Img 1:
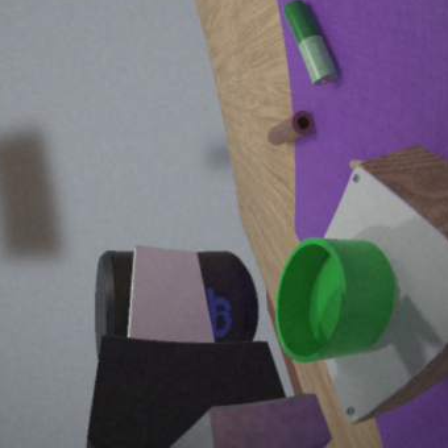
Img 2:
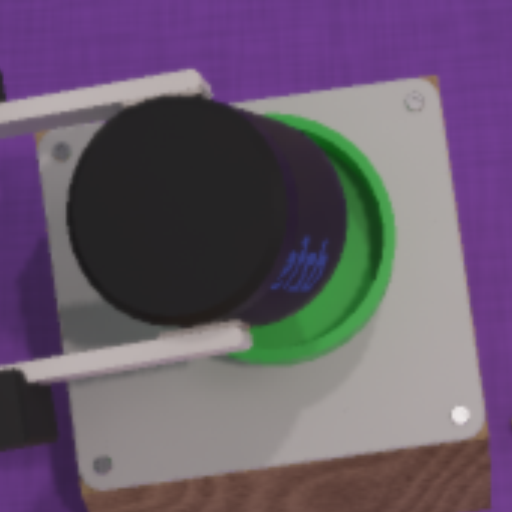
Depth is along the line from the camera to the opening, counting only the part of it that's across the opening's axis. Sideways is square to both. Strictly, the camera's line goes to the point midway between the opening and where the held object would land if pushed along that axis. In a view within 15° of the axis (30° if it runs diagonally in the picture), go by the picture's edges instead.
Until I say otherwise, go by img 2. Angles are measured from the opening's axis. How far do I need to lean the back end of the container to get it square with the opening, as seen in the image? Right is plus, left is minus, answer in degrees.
14°
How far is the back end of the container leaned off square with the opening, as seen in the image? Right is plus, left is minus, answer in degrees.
-14°
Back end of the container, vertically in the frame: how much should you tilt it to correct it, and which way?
3°, up
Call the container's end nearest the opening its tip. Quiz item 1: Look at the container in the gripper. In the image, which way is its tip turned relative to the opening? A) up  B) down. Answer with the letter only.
A
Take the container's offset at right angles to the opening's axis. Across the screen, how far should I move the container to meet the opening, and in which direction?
3.2 mm to the right
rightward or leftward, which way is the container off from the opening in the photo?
leftward
